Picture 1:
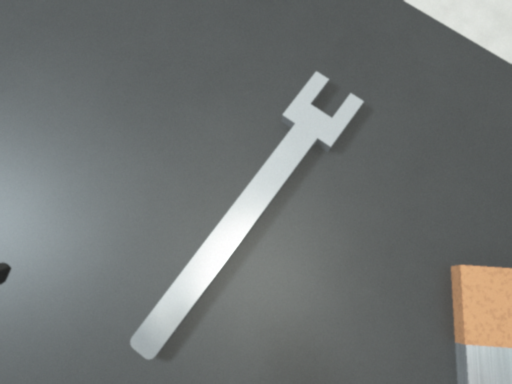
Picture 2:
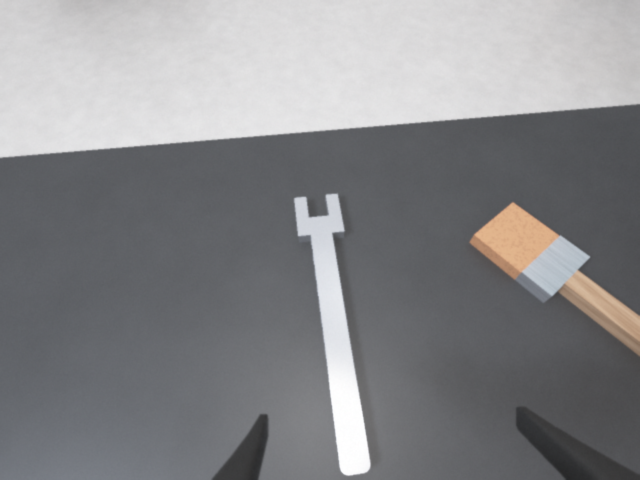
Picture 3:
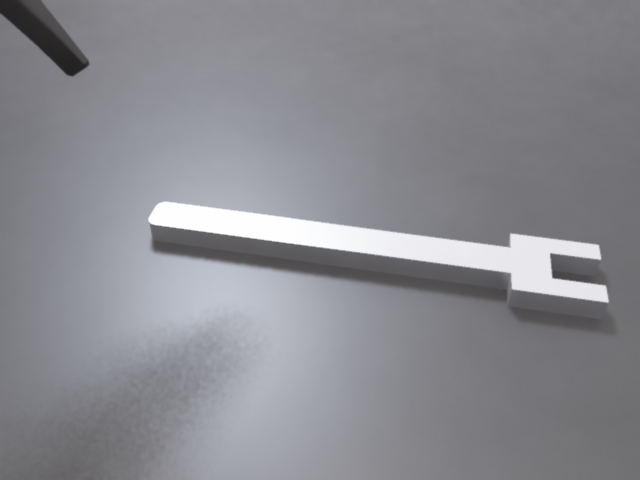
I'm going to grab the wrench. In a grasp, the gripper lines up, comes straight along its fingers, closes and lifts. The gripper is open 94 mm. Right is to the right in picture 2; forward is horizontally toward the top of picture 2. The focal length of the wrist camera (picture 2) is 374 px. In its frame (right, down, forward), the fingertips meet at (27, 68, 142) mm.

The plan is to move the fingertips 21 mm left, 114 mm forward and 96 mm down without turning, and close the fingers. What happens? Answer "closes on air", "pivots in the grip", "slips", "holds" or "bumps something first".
closes on air
